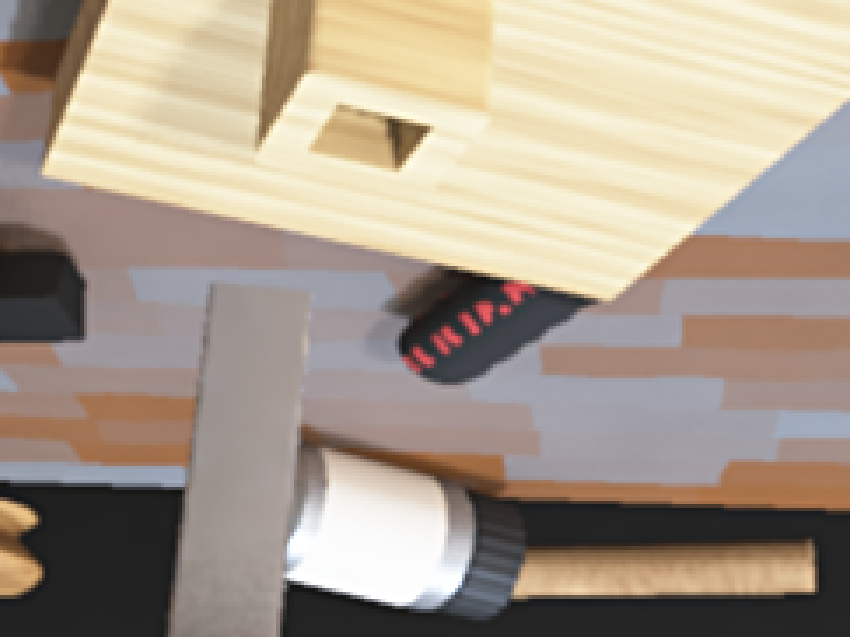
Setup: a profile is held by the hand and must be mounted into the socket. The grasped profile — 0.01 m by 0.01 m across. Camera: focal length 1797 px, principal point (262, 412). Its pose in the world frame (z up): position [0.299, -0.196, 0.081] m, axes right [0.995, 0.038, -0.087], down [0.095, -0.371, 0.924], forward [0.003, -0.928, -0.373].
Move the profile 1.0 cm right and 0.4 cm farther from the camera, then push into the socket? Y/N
No. Turn the profile 16° clockwise, as seen from its rear end. Then make that move, and push it straight in.
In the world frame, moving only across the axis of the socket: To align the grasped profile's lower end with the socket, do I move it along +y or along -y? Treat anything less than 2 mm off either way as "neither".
-y
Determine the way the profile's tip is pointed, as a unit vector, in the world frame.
[0.01, 0.00, -1.00]
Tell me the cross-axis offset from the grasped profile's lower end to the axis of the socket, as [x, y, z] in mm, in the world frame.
[9.6, -3.3, 0.0]
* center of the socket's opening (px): (368, 138)
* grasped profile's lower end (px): (260, 308)
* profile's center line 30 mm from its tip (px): (229, 599)
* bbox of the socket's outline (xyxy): [306, 103, 434, 172]
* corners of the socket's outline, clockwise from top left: (338, 103), (434, 126), (397, 172), (306, 151)
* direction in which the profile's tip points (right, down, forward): [0.10, -0.92, 0.37]
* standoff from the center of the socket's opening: 2.2 cm
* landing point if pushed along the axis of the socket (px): (279, 113)
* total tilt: 1°
